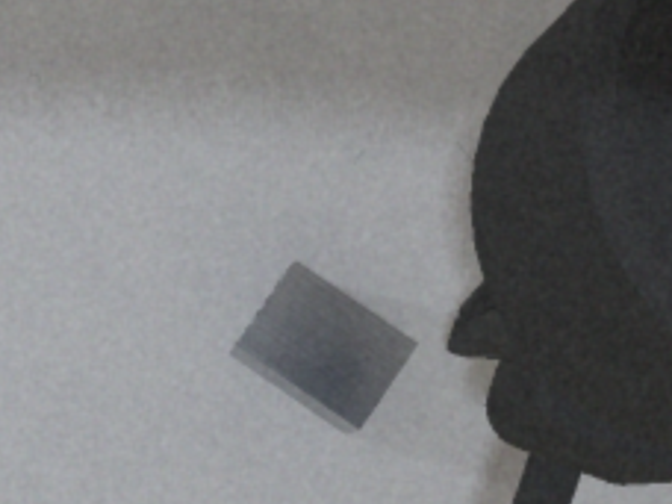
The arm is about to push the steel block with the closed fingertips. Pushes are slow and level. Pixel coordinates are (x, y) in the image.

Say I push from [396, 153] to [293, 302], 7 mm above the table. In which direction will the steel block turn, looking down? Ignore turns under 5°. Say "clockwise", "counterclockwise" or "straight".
counterclockwise
